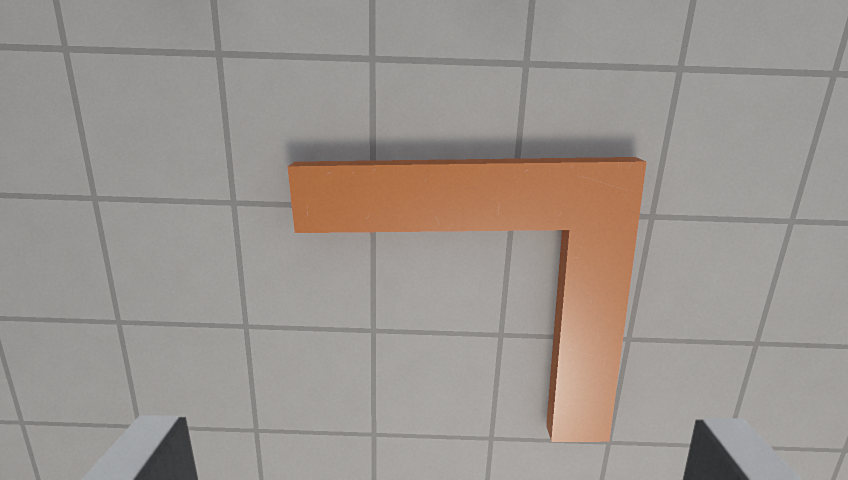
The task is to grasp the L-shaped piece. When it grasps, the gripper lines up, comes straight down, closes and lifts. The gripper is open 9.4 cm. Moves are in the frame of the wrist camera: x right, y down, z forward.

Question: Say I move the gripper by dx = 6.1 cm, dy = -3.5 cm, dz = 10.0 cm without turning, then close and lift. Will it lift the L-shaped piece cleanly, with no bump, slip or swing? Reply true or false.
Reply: false
